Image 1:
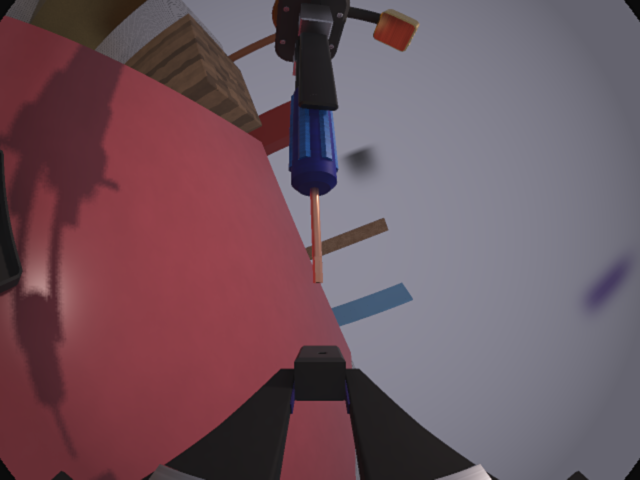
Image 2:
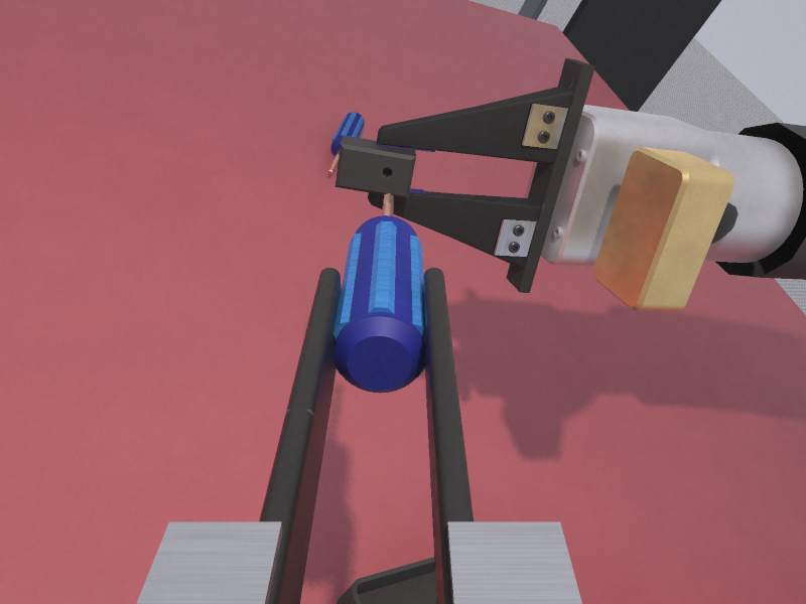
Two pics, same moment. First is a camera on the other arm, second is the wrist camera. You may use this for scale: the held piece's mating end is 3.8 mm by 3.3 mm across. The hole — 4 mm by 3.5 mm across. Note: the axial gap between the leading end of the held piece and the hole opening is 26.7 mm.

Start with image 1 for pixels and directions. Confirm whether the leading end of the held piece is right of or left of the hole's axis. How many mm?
Left, 2 mm

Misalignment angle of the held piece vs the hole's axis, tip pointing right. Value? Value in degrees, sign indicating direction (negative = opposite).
3

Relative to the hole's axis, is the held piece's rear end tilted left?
Yes

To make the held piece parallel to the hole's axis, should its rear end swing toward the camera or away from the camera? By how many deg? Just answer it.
0 degrees
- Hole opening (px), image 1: (322, 353)
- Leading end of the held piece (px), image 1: (318, 283)
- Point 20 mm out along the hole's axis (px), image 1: (322, 301)
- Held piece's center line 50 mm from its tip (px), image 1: (313, 168)
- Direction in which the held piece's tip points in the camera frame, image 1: [0.04, 0.96, -0.28]
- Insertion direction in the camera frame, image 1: [0.00, 0.96, -0.28]
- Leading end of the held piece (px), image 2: (388, 197)
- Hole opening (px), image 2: (387, 172)
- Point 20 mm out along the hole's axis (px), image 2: (386, 187)
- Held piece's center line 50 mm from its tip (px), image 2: (385, 258)
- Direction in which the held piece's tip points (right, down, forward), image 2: [0.00, -0.48, 0.88]
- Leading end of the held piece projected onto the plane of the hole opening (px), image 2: (388, 176)
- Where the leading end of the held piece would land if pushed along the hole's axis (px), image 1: (318, 353)

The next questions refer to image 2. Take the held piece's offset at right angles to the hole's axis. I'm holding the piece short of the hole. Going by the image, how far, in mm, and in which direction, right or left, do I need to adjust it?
1 mm, left

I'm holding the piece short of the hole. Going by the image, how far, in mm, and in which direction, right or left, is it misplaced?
1 mm, right
